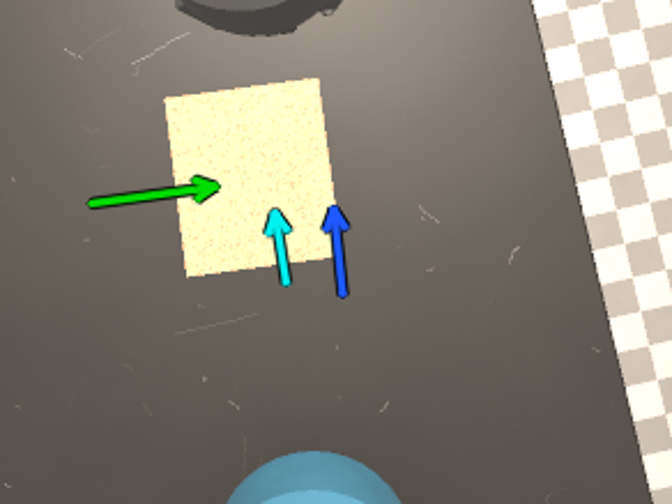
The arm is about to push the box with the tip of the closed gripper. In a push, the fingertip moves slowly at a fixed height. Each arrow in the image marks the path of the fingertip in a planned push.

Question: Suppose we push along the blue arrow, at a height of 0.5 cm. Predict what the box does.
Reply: It slides, and turns counterclockwise by about 10° (seen from above).
